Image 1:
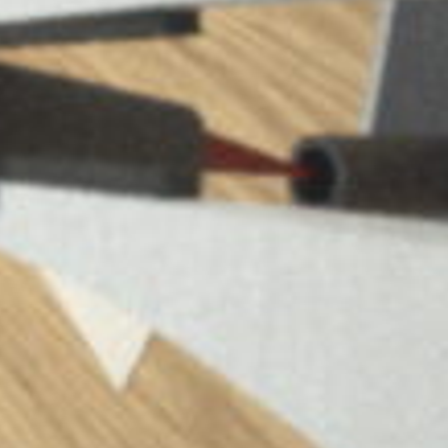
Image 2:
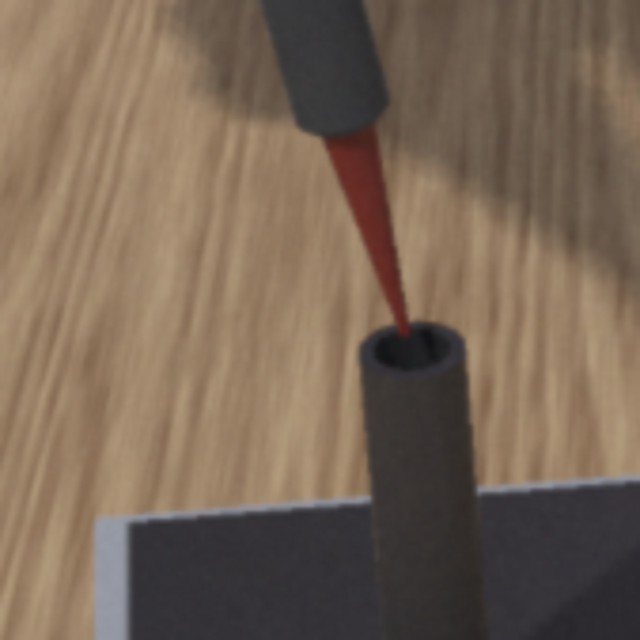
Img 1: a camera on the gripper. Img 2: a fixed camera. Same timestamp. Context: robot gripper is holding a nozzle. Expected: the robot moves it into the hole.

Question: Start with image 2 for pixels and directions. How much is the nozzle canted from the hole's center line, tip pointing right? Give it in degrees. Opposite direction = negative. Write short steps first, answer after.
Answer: Tip at (405, 332)
30 mm back along its center line: (331, 72)
If it were straight, that would be at (383, 71)
The difference has a component of 52.0 px left
At about 10.25 px/mm, that's 52.0 / 10.25 = 5.1 mm
Its rear end leans asin(5.1 / 30) = 10° that way, so its tip points right
So: 10
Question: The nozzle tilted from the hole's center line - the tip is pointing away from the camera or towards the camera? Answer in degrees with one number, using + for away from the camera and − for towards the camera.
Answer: -3
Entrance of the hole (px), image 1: (314, 177)
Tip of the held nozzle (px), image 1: (307, 173)
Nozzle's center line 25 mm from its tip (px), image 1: (181, 146)
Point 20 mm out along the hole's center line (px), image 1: (204, 180)
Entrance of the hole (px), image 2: (412, 349)
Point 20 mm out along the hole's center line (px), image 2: (398, 178)
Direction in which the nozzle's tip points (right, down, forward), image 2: [0.29, 0.87, 0.40]
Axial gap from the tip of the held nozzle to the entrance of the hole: 1.9 mm
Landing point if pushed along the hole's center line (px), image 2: (406, 348)
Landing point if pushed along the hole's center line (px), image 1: (316, 173)
